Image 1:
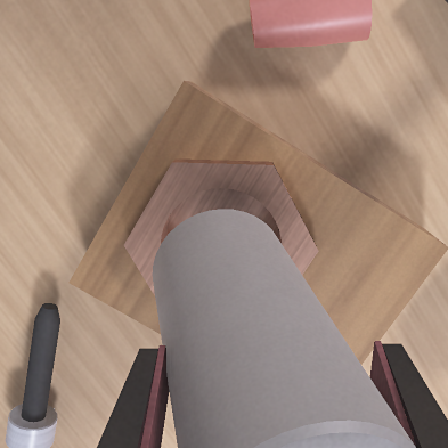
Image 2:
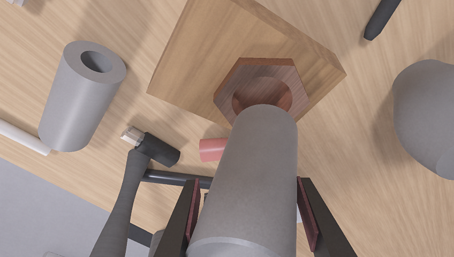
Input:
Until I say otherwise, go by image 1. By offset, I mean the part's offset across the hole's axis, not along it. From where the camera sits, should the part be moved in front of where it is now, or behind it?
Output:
behind

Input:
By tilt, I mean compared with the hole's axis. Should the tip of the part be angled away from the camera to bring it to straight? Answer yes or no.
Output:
yes

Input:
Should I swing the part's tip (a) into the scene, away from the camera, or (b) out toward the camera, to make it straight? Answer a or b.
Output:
a

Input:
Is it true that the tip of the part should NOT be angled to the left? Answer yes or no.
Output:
yes

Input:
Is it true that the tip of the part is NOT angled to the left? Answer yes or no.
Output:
no
